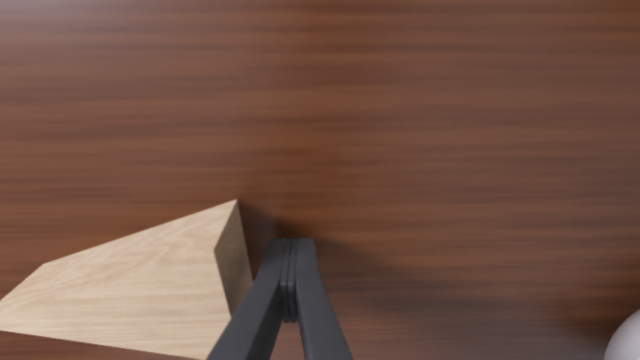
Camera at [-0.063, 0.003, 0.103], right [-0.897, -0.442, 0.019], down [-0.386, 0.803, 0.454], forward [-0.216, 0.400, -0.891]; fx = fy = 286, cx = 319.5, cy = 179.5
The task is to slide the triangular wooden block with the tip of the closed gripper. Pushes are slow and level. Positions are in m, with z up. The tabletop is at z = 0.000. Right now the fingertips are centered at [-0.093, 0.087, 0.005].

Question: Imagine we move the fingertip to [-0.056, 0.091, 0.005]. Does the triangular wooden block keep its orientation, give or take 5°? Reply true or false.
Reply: false

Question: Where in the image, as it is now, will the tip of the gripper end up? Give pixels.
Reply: [208, 234]

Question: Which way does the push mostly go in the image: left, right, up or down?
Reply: left

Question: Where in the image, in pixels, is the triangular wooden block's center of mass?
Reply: [163, 285]

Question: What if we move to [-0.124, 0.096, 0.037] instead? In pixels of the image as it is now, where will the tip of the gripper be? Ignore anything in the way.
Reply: [352, 355]
